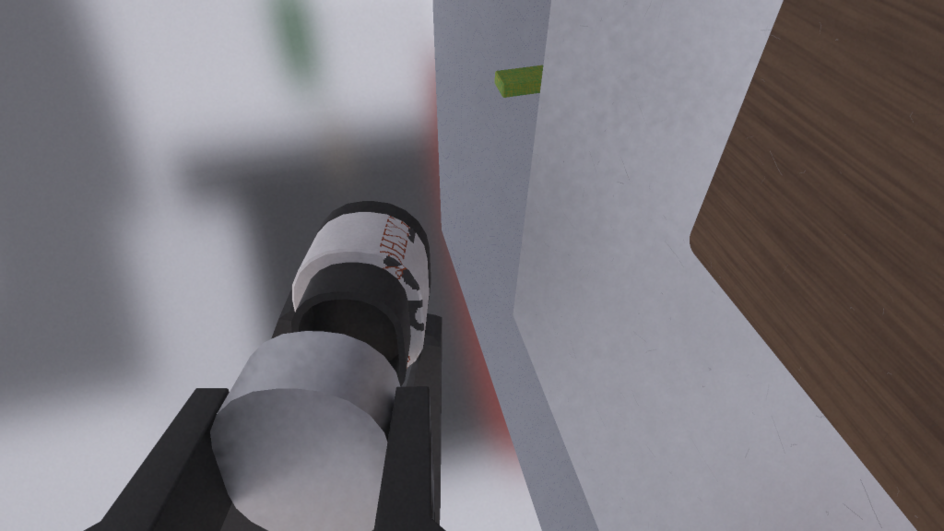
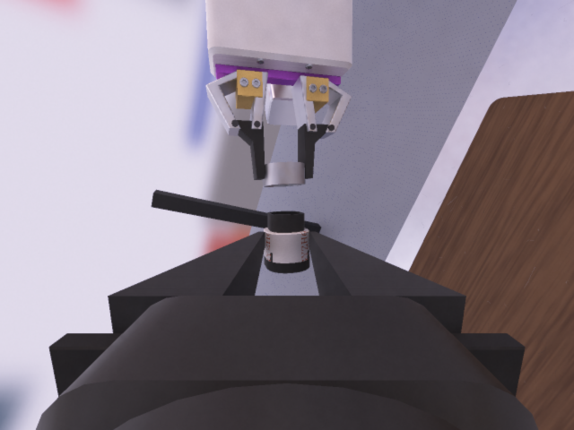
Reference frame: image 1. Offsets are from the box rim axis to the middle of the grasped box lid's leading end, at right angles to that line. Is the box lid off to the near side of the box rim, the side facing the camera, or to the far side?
near
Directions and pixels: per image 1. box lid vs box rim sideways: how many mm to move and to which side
1.3 mm, right
